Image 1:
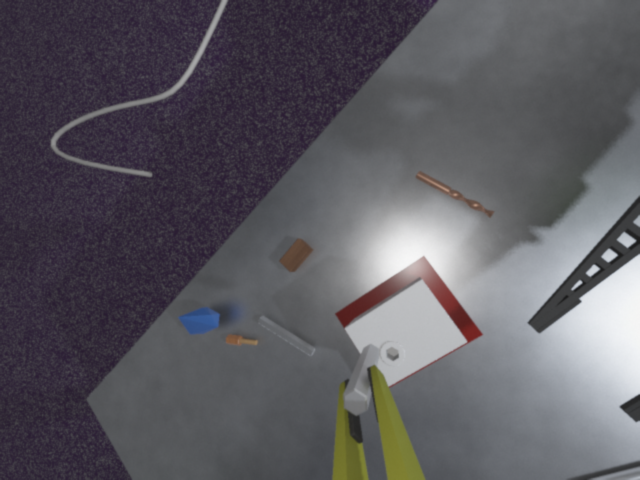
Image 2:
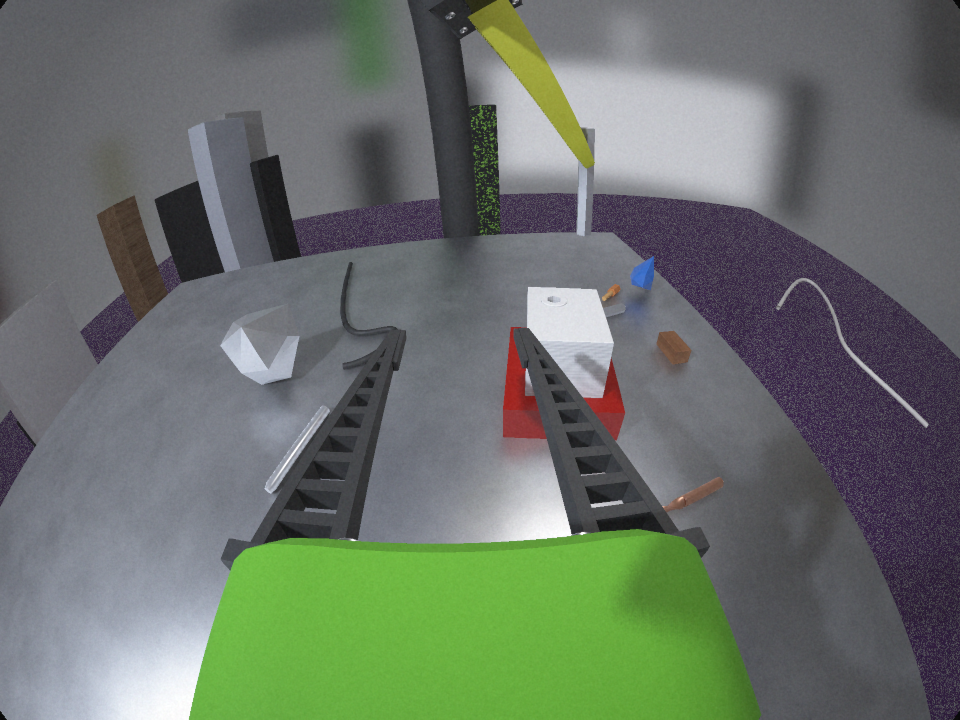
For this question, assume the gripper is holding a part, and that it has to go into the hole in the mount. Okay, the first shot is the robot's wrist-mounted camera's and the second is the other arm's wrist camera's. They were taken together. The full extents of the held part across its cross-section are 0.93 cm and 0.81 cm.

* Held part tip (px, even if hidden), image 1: [371, 352]
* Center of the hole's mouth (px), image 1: [392, 353]
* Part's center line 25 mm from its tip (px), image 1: [366, 367]
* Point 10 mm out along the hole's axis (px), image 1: [391, 358]
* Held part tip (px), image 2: [583, 234]
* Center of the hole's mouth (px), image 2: [554, 299]
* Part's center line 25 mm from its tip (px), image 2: [585, 192]
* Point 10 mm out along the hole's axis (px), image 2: [554, 285]
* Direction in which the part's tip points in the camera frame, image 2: [0.07, 0.77, 0.63]
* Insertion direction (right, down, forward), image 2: [0.05, 0.79, 0.61]
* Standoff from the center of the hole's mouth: 43.9 mm
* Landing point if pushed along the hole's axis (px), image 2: [577, 300]
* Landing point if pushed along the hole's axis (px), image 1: [379, 333]

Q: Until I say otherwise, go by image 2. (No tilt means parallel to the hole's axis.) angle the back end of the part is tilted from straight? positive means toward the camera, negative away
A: +2.0°

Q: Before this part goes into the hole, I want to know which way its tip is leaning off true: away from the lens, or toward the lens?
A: Away from the lens

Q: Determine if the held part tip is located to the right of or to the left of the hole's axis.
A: Right

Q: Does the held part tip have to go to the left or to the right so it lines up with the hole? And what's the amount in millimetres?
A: 15.1 mm left

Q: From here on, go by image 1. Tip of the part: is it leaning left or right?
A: Left.

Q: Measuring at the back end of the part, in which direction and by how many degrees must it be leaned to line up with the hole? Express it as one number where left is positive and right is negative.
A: +2.0°

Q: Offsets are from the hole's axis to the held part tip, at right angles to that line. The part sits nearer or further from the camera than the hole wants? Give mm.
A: Nearer, 9.5 mm.

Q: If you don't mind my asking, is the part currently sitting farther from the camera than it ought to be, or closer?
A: closer
